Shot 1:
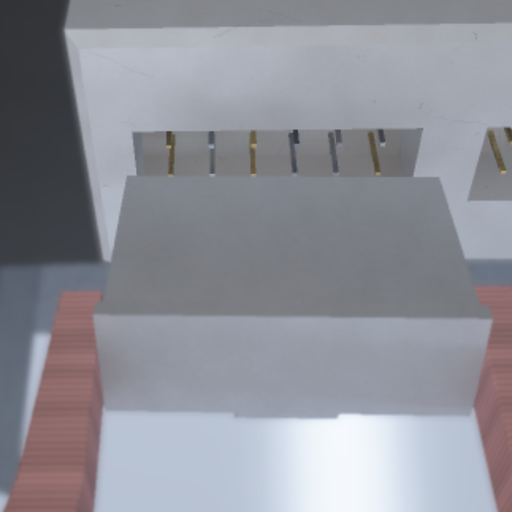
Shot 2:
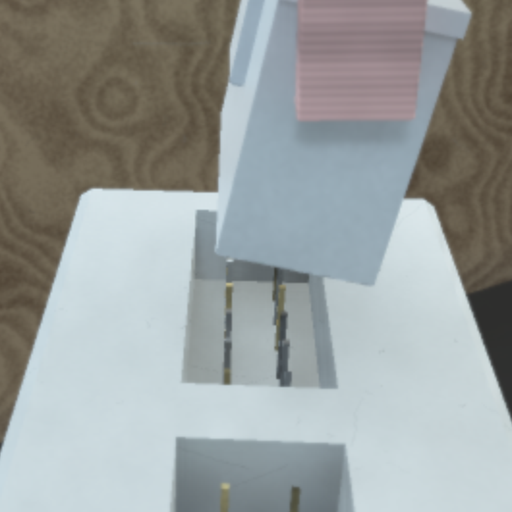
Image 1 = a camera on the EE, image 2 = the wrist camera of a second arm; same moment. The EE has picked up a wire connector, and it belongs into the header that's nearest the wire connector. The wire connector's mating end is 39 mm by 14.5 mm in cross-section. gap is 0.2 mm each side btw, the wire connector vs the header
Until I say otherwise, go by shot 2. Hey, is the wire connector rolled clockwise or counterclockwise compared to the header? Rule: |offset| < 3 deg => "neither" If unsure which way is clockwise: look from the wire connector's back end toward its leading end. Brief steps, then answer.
Across its leading end, its midline runs from (218, 175) to (353, 203)
Matched to the header, that would run from (218, 175) to (353, 203)
So it's rolled about 0°
=> neither
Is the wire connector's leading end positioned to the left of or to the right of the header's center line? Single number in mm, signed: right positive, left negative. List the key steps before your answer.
Leading end at (286, 189), header at (256, 286)
Gap along the axis ≈ 11.7 mm
Pushed straight in, it lands at (279, 287)
Its miss has a component of 22.0 px right
Scale that way ≈ 9.08 px/mm
Offset = 22.0 / 9.08 = 2.4 mm
=> 2.4
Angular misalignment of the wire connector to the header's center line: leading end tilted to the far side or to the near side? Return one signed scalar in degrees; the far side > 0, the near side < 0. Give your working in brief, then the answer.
If it were straight, the wire connector would be seen about 67° from end-on
It's seen about 69° from end-on
Its back end leans 69 - 67 = 2° to the far side, so its leading end points to the near side
=> -2
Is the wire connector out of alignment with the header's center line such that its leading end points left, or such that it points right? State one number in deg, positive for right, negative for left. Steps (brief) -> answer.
Leading end at (286, 189)
10 mm back along its center line: (311, 98)
If it were straight, that would be at (292, 96)
The difference has a component of 18.6 px right
At about 10.07 px/mm, that's 18.6 / 10.07 = 1.8 mm
Its back end leans asin(1.8 / 10) = 10° that way, so its leading end points left
=> -10
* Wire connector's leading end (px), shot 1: (280, 220)
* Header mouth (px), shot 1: (275, 168)
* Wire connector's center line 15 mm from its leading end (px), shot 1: (285, 301)
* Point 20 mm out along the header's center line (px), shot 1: (283, 283)
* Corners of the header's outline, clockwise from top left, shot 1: (131, 131), (423, 128), (408, 201), (140, 204)
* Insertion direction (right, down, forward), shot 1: [0.01, -0.70, 0.72]
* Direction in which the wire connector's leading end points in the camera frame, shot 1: [0.03, -0.55, 0.83]
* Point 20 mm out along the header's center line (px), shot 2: (267, 112)
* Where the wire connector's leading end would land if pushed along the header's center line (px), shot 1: (275, 156)
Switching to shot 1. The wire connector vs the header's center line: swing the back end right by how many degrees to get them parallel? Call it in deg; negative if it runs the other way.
1
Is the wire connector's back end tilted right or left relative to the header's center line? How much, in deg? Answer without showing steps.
1 deg left
